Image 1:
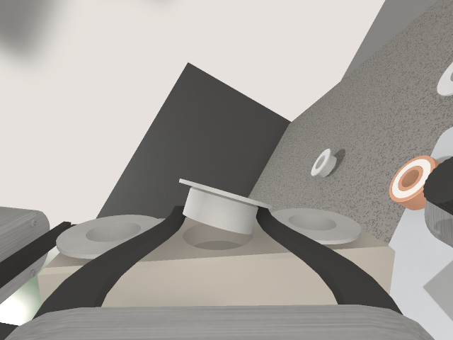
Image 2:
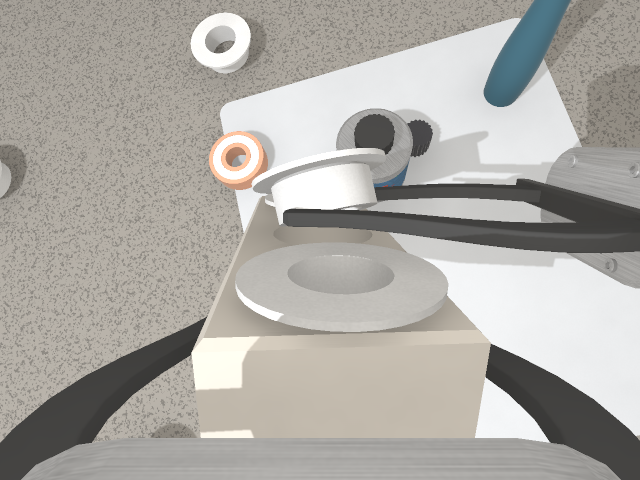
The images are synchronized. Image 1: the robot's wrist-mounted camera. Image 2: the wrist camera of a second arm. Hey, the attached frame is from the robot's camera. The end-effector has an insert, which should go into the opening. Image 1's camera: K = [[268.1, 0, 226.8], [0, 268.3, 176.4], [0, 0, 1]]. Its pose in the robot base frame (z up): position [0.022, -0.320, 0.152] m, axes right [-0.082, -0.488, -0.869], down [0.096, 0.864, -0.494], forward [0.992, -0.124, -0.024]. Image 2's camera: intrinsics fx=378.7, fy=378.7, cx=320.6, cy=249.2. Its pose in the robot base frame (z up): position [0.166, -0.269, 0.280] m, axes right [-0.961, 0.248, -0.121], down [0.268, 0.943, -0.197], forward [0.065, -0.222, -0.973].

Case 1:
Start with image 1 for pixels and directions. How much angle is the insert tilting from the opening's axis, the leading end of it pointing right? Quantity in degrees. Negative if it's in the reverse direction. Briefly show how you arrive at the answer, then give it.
Leading end at (216, 223)
10 mm back along its center line: (222, 205)
If it were straight, that would be at (216, 205)
The difference has a component of 5.3 px right
At about 1.85 px/mm, that's 5.3 / 1.85 = 2.9 mm
Its tail end leans asin(2.9 / 10) = 17° that way, so its leading end points left
Final answer: -17
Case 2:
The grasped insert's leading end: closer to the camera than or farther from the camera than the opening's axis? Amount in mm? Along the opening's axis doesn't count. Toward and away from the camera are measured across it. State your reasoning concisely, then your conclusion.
Image 1: leading end at (216, 223), opening at (218, 234)
Image 2: leading end at (328, 215), opening at (322, 232)
Let g be the gap along the axis, d the offset away from image 1's camera, and s the offset to the right in image 1
s ≈ -0.6 mm
In image 1 it looks 5.9 mm out along the axis: 0.92 g + 0.39 d = 5.9
In image 2 it looks 2.0 mm across the axis (right is positive): -1.0 d + 0.02 s = 2.0
Solving: g = 7.3 mm, d = -2.0 mm
Final answer: Closer, 2.0 mm
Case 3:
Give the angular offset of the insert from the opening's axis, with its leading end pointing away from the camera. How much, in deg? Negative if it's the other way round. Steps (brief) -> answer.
Leading end at (216, 223)
10 mm back along its center line: (222, 205)
If it were straight, that would be at (216, 205)
The difference has a component of 1.3 px farther from the camera
At about 0.55 px/mm, that's 1.3 / 0.55 = 2.4 mm
Its tail end leans asin(2.4 / 10) = 14° that way, so its leading end points closer to the camera
Final answer: -14
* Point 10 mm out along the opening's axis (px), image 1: (218, 217)
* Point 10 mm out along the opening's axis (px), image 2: (323, 207)
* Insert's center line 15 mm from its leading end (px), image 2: (319, 177)
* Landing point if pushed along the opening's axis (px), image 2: (328, 233)
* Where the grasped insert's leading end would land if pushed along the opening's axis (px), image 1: (216, 235)
